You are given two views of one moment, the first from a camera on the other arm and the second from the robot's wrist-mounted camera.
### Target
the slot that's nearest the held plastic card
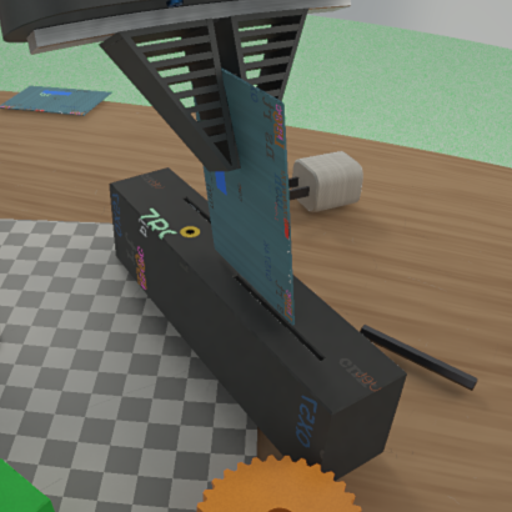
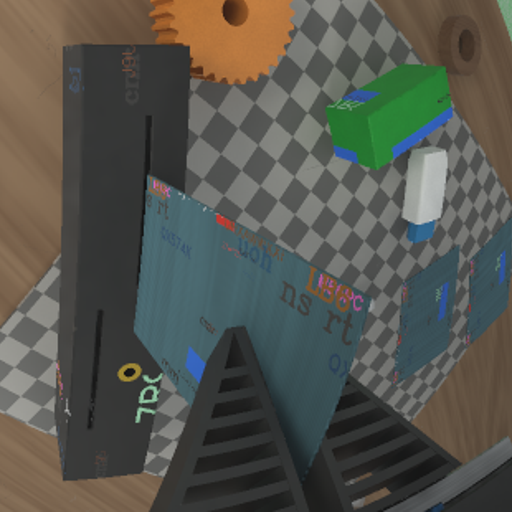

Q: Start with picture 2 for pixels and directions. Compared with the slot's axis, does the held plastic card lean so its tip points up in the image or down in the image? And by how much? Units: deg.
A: down, 0.5°
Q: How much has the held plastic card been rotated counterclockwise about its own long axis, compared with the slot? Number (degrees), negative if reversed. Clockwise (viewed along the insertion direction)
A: -0.6
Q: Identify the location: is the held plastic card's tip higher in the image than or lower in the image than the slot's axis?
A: lower
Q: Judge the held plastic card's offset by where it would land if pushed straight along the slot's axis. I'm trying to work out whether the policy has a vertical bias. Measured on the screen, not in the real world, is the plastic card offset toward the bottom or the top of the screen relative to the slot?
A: Bottom
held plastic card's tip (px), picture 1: (251, 284)
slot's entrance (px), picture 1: (275, 314)
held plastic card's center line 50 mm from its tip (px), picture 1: (240, 173)
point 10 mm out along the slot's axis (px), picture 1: (277, 292)
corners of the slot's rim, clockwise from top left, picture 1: (234, 276), (238, 275), (323, 356), (319, 358)
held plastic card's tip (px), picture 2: (142, 257)
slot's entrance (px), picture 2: (145, 204)
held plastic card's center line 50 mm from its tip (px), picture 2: (226, 338)
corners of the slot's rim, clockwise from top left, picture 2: (146, 118), (152, 118), (142, 282), (137, 282)
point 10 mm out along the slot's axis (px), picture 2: (155, 215)
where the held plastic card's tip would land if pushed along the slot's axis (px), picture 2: (140, 254)
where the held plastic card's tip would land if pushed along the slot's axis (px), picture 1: (251, 289)
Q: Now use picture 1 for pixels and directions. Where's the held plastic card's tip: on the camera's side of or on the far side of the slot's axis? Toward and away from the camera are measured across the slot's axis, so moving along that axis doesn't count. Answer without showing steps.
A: far side
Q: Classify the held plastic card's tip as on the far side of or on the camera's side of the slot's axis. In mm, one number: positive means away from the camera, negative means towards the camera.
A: 14
